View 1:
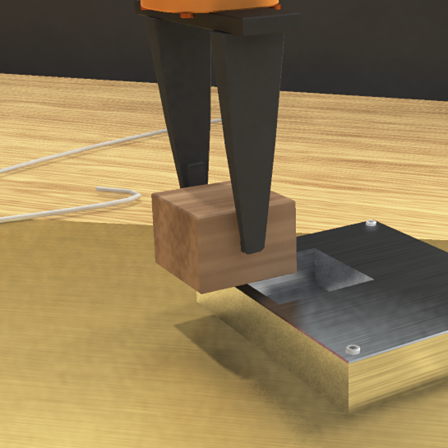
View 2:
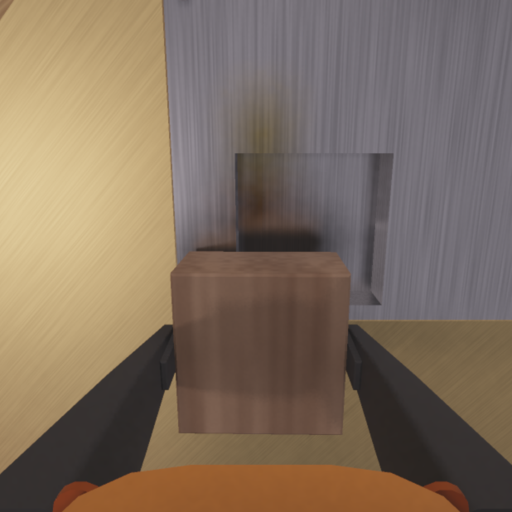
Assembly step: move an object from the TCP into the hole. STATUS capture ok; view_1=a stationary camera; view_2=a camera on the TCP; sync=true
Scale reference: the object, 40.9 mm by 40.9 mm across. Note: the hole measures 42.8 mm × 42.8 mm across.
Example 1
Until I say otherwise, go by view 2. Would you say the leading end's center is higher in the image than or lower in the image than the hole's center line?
Lower

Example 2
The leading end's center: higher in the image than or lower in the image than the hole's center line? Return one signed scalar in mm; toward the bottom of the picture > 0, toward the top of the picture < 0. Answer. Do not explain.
+25.2

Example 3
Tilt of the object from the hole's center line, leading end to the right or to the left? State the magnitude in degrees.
Right, 1°

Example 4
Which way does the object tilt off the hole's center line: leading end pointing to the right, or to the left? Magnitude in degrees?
Right, 1°

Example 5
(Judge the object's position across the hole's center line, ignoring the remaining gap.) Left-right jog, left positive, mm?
-13.9 mm

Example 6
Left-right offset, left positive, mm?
13.9 mm
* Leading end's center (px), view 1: [224, 268]
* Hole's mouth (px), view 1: [298, 274]
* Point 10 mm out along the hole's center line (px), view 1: [297, 250]
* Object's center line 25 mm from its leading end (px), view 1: [222, 207]
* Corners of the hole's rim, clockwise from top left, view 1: [225, 269], [314, 248], [374, 279], [279, 304]
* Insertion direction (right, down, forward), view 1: [0.01, 0.95, 0.31]
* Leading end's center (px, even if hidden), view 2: [262, 321]
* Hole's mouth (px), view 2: [311, 232]
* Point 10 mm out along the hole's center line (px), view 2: [315, 238]
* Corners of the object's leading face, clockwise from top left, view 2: [191, 253], [333, 253], [328, 384], [196, 383]
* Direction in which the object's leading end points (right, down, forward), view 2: [0.02, -0.30, 0.95]
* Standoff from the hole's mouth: 3.5 mm
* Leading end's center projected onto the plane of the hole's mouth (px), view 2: [262, 317]
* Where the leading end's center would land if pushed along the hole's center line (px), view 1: [225, 276]
